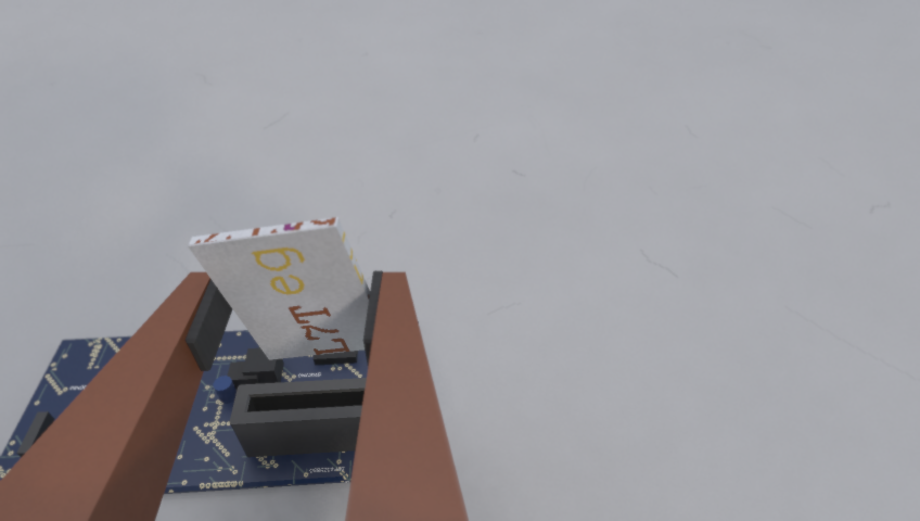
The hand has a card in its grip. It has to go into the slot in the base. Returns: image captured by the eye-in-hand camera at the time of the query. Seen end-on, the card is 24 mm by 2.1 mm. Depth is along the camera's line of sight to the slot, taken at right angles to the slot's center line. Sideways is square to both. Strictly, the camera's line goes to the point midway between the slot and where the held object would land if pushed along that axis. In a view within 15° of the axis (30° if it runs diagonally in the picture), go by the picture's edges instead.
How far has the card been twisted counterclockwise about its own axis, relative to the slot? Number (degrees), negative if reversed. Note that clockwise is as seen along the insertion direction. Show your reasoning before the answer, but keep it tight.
Across its lower end, its midline runs from (270, 355) to (390, 343)
Matched to the slot, that would run from (270, 359) to (390, 339)
So it's rolled about 4° clockwise
So: -4
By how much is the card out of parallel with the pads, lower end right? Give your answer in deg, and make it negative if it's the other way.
+10
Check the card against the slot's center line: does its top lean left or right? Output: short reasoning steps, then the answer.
Lower end at (329, 349)
30 mm back along its center line: (267, 240)
If it were straight, that would be at (301, 232)
The difference has a component of 35.1 px left
At about 6.62 px/mm, that's 35.1 / 6.62 = 5.3 mm
Its top leans asin(5.3 / 30) = 10° that way, so its lower end points right
So: Left
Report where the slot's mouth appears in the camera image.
(309, 399)
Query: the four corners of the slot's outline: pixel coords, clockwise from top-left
(249, 396), (369, 389), (369, 403), (246, 410)
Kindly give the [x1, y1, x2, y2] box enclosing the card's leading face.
[269, 338, 390, 360]
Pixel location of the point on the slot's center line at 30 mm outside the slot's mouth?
(279, 305)
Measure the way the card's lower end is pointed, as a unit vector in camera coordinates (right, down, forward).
[0.17, 0.68, 0.71]
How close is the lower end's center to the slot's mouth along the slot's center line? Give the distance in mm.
16.7 mm
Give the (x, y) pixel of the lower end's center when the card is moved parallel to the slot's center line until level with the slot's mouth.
(341, 398)
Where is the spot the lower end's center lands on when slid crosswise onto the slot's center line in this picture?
(294, 351)
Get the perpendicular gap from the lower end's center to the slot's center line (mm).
6.8 mm
